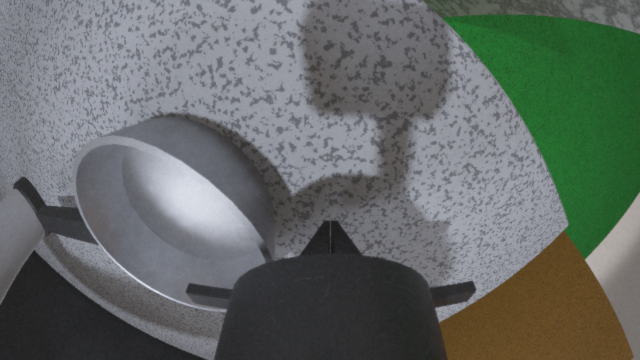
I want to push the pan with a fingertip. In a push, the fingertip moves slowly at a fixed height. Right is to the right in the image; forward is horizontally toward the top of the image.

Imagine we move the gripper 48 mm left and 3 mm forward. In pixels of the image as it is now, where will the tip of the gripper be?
[242, 218]

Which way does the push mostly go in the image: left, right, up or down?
left

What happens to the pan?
It slides along with almost no turn.

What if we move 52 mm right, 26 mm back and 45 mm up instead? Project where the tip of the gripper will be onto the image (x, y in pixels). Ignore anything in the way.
[428, 317]

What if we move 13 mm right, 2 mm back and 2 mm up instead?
[354, 230]
